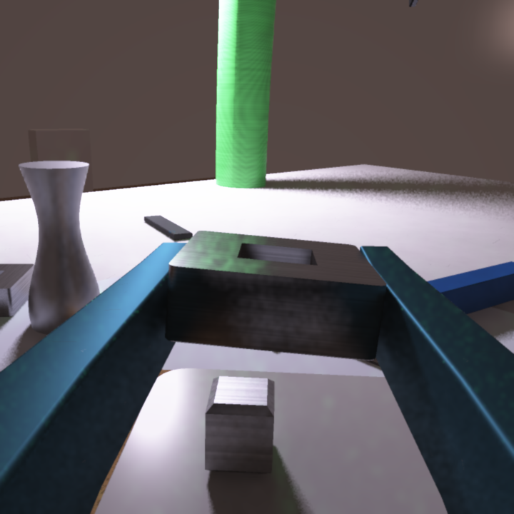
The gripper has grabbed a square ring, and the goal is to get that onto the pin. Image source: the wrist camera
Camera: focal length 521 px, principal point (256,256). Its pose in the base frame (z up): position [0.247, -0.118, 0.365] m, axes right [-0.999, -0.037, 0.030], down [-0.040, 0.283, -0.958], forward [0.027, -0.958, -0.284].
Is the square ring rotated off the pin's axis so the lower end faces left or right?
Left
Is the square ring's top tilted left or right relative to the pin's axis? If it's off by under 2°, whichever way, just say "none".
Right
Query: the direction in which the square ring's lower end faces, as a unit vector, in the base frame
[0.06, 0.08, -1.00]
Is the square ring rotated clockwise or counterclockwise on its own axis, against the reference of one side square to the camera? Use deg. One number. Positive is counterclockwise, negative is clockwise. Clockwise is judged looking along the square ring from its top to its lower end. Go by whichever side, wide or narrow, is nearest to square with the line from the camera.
1
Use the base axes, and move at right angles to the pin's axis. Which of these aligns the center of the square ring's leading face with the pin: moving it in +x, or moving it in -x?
+x
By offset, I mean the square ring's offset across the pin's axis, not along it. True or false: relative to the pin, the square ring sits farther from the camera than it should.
False
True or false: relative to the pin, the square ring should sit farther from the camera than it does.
True
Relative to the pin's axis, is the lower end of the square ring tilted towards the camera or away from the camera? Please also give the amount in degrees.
4° towards
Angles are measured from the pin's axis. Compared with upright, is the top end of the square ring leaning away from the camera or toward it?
away
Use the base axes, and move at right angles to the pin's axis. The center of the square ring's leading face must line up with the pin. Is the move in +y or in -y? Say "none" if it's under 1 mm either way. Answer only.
-y
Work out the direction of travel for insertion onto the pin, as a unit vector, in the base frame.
[0.00, 0.00, -1.00]
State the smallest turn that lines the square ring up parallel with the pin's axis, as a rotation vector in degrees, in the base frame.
[-4, 3, 0]
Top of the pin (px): (242,390)
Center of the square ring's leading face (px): (270,316)
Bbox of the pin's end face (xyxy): [213, 376, 267, 405]
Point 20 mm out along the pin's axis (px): (243,321)
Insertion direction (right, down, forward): [-0.03, 0.96, 0.28]
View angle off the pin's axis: 59°
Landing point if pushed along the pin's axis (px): (267,401)
